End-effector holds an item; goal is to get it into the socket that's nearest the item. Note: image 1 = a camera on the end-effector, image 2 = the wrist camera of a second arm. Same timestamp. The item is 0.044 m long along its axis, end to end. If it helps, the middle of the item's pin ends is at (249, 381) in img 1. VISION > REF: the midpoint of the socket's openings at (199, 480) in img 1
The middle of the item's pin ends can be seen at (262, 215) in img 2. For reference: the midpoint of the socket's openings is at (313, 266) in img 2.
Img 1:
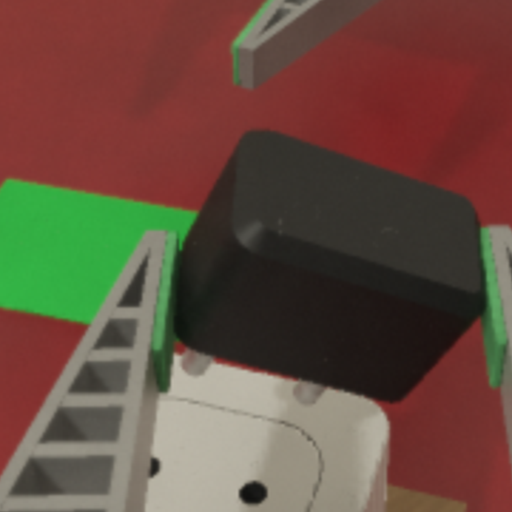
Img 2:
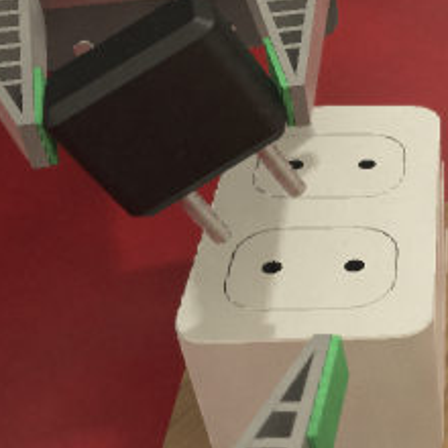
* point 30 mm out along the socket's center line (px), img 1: (182, 360)
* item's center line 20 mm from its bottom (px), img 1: (299, 311)
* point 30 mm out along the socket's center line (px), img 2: (294, 158)
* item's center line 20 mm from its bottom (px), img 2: (202, 145)
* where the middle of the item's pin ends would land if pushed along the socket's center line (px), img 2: (276, 285)
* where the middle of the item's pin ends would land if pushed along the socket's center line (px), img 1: (255, 458)
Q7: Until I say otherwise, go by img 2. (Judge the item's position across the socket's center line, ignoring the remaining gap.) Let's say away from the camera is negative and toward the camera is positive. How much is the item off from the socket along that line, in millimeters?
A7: +4.9 mm
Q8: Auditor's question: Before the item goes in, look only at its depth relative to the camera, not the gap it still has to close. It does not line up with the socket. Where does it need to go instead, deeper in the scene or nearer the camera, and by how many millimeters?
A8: Deeper in the scene, 4.9 mm
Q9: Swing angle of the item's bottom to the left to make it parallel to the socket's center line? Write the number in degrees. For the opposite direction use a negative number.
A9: 26
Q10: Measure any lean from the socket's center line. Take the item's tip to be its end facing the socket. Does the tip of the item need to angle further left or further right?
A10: Further left
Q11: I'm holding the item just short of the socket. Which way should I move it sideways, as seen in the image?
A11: Right.
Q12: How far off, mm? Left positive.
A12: 8.9 mm
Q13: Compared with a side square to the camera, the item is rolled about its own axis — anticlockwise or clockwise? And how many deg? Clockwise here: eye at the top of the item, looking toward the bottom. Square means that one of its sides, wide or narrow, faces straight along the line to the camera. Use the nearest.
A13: clockwise, 12°
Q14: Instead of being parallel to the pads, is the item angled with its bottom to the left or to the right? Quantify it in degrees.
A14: right, 25°
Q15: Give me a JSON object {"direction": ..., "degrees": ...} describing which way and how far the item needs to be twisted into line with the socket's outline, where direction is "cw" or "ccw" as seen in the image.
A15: {"direction": "cw", "degrees": 17}
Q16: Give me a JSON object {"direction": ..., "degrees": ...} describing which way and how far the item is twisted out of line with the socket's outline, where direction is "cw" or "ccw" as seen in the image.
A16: {"direction": "ccw", "degrees": 17}
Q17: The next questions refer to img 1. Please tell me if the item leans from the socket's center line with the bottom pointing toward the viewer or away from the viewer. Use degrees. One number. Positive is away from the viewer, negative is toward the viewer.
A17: 11
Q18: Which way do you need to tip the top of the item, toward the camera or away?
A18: away
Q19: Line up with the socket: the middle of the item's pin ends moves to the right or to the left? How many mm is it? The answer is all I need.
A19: left, 9.7 mm
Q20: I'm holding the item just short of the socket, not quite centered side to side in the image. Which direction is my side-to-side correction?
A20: Leftward.
